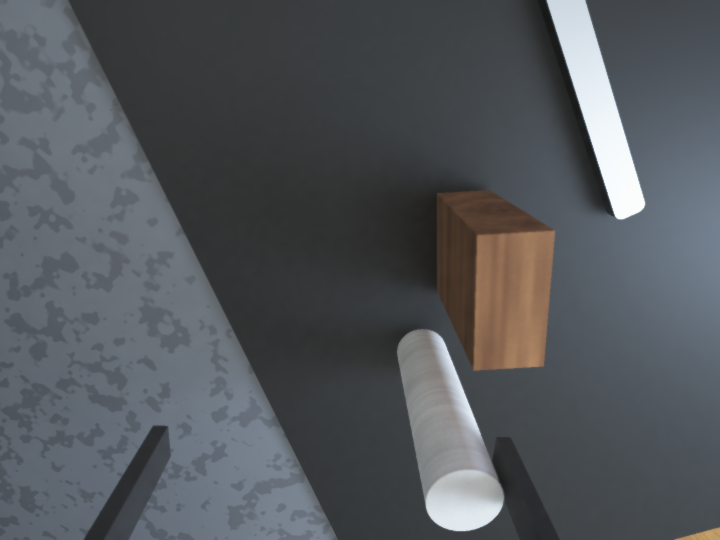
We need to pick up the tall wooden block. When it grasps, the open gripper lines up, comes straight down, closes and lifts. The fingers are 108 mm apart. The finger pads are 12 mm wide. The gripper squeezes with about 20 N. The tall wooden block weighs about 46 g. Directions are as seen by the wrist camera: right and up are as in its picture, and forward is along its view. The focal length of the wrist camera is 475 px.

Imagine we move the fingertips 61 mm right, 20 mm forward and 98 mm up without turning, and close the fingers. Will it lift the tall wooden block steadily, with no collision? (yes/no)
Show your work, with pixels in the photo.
Open fingertips: [354, 157] and [637, 173]
Their height above the table: 27 mm
Way in: clear.
Between the pads: nothing. They close 8 mm to the side of it.
Answer: no
